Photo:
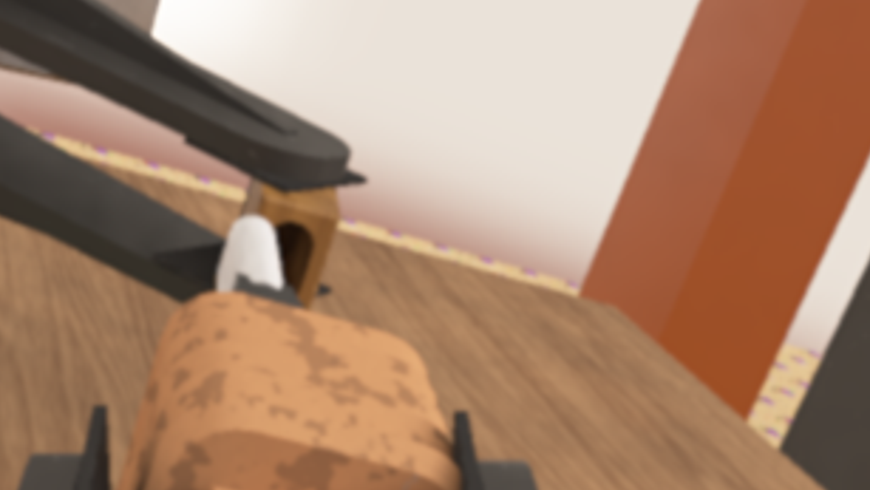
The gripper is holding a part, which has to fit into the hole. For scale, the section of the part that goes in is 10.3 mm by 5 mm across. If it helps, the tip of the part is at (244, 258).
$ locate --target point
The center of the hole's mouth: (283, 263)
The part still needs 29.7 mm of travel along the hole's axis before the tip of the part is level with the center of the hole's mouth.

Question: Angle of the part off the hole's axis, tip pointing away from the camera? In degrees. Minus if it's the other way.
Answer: 0

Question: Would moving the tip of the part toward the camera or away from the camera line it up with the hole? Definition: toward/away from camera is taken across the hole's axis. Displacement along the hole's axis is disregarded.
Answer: away

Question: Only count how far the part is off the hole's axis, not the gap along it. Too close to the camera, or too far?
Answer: Too close.

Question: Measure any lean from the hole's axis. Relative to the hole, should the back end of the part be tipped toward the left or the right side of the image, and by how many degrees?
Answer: Toward the left side, 2 degrees

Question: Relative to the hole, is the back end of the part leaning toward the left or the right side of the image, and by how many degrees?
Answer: Toward the right side, 2 degrees

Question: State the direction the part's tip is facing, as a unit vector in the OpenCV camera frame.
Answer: [-0.07, -0.45, 0.89]

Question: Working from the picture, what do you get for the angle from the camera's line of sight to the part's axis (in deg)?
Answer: 18

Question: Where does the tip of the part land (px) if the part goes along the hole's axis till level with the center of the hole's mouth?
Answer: (245, 184)
